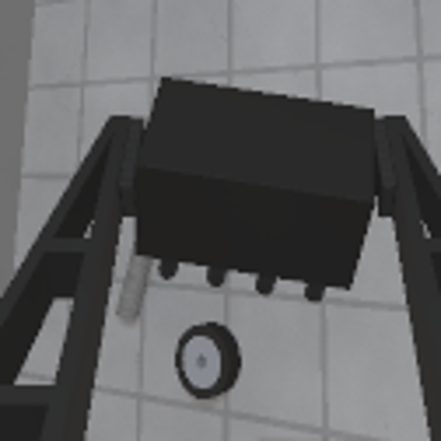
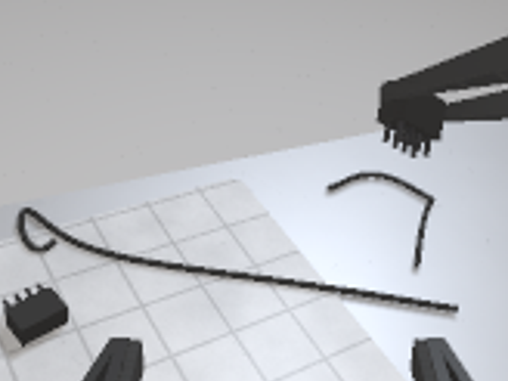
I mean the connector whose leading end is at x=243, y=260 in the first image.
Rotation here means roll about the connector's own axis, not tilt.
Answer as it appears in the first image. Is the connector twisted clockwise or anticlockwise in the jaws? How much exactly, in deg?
clockwise, 7°

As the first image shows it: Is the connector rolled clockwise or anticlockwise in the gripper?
clockwise

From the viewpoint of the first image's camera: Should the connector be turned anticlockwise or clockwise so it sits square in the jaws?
anticlockwise

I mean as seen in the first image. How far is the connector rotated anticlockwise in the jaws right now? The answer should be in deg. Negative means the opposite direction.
-7
